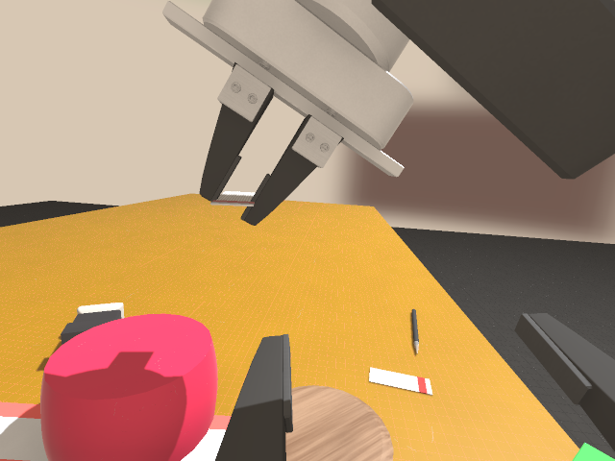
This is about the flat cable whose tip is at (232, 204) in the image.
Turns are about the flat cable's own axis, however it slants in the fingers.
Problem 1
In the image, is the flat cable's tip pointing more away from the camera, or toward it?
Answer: toward
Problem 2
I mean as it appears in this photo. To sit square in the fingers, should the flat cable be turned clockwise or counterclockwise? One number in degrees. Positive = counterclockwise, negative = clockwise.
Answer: -29
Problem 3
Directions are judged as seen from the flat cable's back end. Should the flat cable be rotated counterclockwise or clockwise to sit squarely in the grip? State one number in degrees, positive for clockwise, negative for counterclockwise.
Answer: -29
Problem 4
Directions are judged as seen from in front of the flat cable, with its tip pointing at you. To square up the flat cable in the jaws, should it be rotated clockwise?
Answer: yes
